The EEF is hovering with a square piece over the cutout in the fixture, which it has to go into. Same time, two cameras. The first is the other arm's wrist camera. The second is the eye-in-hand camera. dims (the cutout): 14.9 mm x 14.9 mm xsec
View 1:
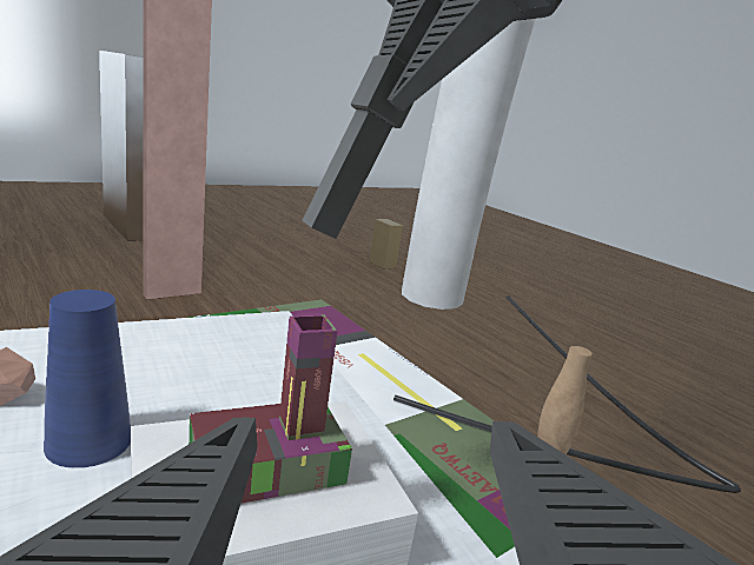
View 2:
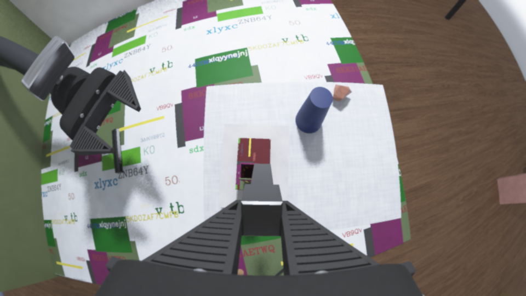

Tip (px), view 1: (319, 229)
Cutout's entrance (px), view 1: (313, 323)
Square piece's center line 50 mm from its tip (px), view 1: (366, 133)
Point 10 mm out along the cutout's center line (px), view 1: (315, 303)
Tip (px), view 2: (262, 171)
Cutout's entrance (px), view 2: (247, 171)
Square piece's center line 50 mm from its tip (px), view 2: (261, 194)
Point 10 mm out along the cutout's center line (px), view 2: (246, 170)
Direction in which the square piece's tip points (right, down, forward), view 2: [0.00, -0.17, 0.99]
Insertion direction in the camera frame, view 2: [0.02, 0.21, 0.98]
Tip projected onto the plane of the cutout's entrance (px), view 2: (263, 175)
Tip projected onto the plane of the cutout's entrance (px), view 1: (310, 308)

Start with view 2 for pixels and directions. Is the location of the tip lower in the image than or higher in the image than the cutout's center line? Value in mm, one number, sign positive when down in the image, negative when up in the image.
+4.3

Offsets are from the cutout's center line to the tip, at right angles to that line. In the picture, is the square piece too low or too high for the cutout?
It's too low in the picture.

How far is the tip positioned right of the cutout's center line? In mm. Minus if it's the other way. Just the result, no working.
+16.2

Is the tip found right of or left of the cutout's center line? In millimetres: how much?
Right, 16.2 mm

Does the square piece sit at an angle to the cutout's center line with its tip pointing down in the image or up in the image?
Up

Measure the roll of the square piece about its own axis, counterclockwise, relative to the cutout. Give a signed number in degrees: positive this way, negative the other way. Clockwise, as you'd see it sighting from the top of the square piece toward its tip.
+1

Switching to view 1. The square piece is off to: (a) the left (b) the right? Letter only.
a

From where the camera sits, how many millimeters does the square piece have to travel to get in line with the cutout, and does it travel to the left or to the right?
2.1 mm, to the right

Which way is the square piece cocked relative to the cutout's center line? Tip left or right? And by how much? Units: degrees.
Left, 20°

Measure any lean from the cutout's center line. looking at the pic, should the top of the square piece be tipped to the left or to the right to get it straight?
left
